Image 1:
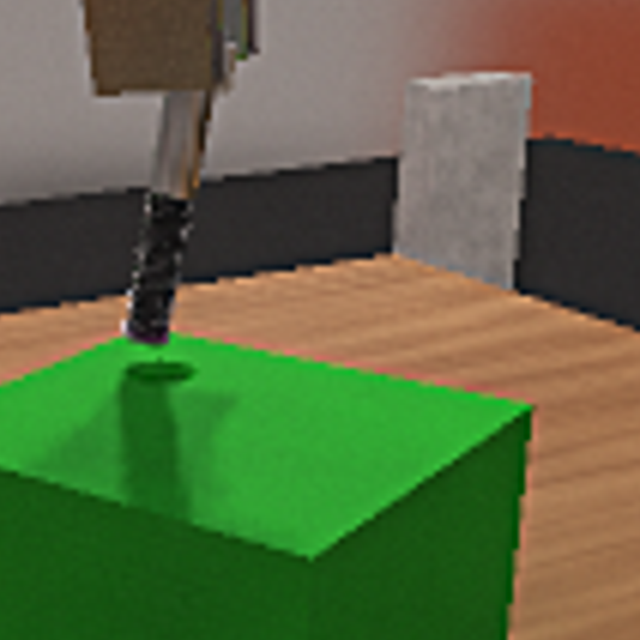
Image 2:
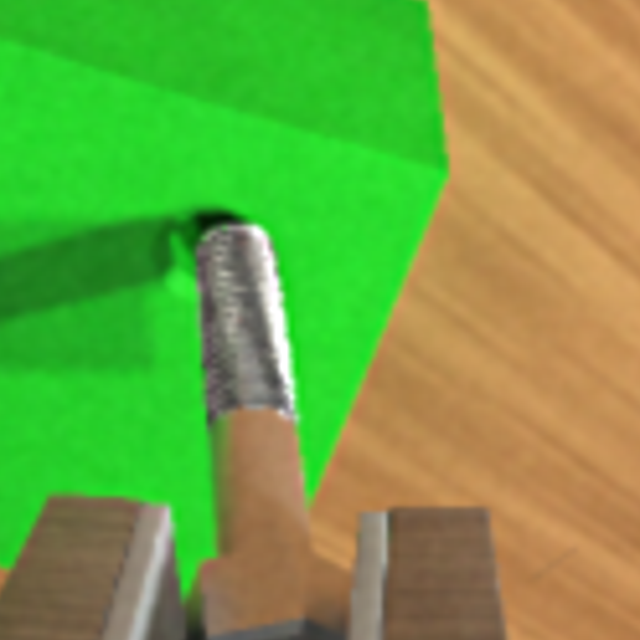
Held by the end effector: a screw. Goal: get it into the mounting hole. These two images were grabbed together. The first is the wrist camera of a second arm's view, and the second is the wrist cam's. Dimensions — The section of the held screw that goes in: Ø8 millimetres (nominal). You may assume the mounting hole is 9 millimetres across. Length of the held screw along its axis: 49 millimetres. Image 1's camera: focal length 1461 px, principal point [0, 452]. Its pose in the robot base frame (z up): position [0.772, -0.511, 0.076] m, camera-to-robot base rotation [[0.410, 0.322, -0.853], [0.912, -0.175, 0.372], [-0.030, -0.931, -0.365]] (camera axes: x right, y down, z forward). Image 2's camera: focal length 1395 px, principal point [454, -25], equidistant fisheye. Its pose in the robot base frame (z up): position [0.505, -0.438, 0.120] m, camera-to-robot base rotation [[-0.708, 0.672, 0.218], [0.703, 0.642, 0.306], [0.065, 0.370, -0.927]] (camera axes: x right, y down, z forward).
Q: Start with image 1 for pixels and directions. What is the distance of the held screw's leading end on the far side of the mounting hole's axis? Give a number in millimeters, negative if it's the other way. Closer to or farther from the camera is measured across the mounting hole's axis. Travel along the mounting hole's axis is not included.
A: 3.8
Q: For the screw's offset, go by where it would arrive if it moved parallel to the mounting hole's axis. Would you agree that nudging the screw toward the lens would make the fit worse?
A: No
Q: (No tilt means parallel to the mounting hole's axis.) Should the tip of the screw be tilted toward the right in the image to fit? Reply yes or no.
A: yes
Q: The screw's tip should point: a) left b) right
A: b
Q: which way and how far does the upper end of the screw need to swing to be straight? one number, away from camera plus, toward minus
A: -4°
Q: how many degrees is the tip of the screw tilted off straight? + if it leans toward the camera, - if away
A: +4°
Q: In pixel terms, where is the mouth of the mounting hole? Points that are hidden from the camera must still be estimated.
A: [160, 372]
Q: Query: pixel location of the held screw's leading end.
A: [145, 340]
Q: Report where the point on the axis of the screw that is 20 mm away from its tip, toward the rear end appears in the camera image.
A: [166, 221]
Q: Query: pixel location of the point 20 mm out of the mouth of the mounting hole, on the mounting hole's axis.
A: [161, 253]
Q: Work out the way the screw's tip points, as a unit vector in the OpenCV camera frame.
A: [-0.14, 0.94, 0.31]
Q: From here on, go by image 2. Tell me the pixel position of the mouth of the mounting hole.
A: [211, 257]
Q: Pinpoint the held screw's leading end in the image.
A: [235, 252]
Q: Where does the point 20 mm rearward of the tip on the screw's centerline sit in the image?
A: [248, 398]
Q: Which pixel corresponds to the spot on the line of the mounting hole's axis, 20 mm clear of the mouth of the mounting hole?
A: [193, 376]
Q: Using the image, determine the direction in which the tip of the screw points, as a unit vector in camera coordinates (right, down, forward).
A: [-0.18, -0.49, 0.85]
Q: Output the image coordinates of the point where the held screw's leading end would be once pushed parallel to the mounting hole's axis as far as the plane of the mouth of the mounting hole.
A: [238, 229]
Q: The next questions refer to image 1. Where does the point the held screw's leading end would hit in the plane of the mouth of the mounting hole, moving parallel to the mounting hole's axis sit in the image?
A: [145, 365]
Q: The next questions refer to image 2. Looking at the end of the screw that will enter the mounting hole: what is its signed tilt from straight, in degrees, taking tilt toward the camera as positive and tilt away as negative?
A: 7°
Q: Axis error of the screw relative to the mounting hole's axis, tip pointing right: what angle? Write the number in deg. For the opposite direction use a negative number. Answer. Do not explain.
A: -8
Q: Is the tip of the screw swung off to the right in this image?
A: No.
